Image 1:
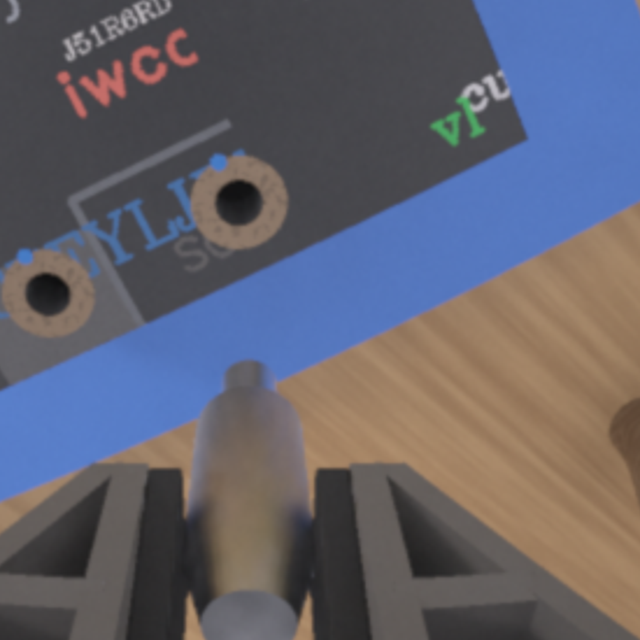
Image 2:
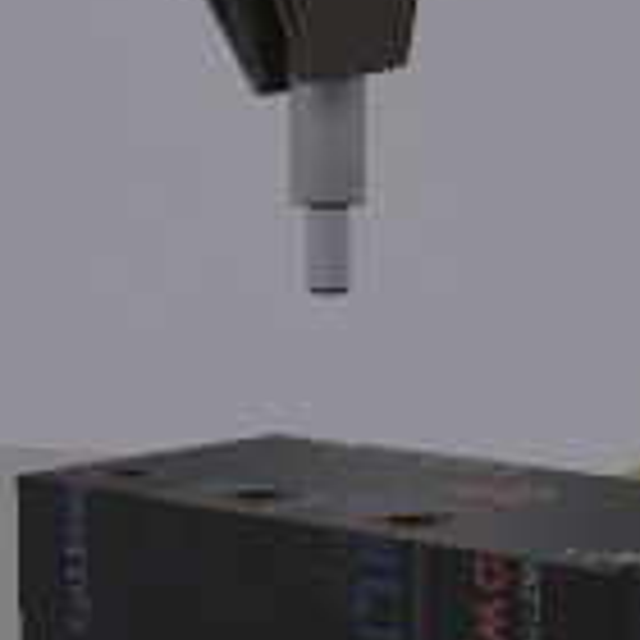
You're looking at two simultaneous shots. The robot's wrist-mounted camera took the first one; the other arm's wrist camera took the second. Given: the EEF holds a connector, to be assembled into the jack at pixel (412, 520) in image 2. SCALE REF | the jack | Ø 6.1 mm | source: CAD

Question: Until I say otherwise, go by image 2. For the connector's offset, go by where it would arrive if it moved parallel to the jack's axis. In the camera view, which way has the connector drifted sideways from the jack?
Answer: To the left
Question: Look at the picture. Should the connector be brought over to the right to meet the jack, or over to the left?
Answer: right
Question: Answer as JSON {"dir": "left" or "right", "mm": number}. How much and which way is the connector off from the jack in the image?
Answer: {"dir": "left", "mm": 9.8}
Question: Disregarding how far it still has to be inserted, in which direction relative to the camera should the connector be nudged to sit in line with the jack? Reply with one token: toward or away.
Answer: away
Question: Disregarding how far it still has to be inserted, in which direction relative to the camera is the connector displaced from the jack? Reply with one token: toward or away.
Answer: toward
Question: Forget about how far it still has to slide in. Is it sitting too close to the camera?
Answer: Yes
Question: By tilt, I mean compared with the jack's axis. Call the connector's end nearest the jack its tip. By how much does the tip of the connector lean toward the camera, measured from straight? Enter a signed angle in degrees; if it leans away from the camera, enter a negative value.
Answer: 5°
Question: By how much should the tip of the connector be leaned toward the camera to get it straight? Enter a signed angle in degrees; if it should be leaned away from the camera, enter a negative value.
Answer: -5°
